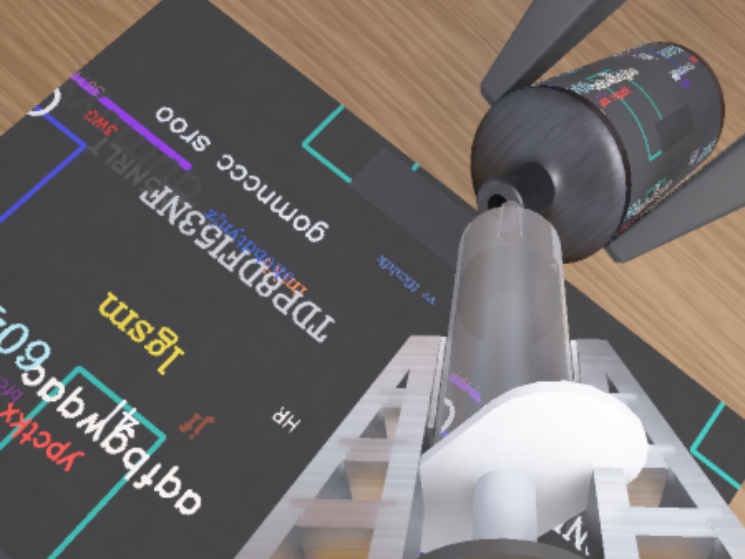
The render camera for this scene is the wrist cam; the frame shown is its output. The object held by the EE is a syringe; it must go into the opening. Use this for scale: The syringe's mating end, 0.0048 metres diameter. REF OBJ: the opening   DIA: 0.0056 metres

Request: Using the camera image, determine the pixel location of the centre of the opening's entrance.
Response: (498, 207)
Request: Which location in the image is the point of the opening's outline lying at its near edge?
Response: (507, 201)
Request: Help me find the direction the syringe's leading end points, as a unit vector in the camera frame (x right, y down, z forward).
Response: [0.03, -0.65, 0.76]
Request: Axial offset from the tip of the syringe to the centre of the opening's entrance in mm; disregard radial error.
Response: 3.5 mm
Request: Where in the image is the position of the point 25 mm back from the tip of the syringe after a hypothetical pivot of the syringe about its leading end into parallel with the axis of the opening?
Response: (432, 256)
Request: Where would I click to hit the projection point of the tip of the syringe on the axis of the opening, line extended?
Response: (489, 212)
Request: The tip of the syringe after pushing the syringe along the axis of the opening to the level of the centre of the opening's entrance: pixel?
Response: (520, 203)
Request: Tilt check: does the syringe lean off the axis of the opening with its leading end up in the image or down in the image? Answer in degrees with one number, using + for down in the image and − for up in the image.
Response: -24.4
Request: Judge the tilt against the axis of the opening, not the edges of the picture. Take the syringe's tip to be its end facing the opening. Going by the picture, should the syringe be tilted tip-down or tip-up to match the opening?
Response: tip-down
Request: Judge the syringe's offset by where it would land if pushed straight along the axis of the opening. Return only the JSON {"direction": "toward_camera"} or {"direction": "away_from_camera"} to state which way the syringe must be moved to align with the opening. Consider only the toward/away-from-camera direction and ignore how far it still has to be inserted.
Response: {"direction": "away_from_camera"}
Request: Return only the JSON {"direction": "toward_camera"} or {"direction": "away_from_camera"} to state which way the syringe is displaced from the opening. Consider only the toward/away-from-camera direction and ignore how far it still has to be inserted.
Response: {"direction": "toward_camera"}
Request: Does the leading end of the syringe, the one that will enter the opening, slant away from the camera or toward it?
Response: away
